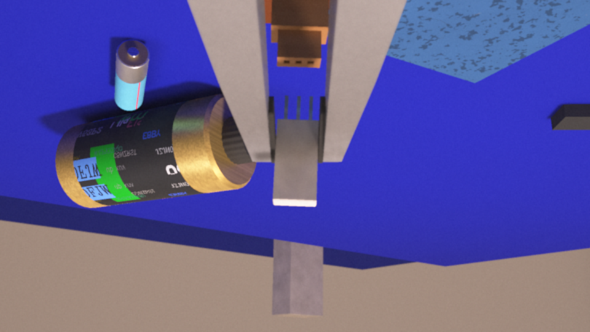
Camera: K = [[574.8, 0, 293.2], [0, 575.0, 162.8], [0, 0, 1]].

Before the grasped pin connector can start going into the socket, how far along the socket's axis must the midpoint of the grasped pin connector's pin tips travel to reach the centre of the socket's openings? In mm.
11 mm
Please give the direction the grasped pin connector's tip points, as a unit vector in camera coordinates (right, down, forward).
[0.04, -0.93, 0.36]
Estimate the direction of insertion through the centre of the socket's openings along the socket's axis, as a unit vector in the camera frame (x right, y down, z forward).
[0.02, -0.95, 0.31]
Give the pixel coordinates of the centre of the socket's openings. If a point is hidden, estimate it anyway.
(298, 62)
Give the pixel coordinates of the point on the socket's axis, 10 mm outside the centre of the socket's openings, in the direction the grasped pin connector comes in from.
(298, 93)
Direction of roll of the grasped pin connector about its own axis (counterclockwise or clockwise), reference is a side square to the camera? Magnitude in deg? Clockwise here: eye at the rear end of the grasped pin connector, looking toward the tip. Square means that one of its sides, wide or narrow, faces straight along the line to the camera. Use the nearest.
Counterclockwise, 1°
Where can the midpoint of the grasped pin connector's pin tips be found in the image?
(299, 96)
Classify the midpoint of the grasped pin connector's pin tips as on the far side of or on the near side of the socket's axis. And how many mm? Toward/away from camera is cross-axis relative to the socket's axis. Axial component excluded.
0 mm
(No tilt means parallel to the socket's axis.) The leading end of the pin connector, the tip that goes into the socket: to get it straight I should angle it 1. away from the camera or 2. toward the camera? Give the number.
2
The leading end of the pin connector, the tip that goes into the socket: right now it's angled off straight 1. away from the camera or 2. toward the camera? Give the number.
1
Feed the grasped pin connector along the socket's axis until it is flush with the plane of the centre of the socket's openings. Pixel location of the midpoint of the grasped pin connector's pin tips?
(299, 62)
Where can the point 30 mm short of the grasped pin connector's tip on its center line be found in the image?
(294, 196)
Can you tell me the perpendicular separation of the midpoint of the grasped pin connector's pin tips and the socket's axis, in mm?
0 mm
